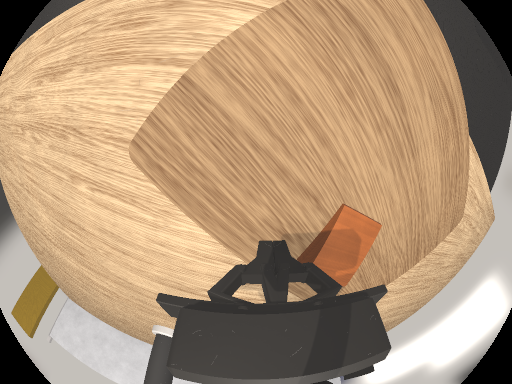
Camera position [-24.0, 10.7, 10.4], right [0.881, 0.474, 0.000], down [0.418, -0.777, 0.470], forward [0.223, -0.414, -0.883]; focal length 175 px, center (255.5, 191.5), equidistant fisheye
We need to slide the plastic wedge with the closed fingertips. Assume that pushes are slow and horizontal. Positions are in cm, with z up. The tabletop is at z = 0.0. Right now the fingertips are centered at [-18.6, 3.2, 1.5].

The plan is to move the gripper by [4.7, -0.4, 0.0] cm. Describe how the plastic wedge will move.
It slides, and turns counterclockwise by about 15° (seen from above).

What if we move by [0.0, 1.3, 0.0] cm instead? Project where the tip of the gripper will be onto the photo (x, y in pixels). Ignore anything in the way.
[281, 233]

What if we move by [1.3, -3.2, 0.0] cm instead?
[264, 272]

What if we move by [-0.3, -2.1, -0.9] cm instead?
[255, 252]

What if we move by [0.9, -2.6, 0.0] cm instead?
[264, 268]
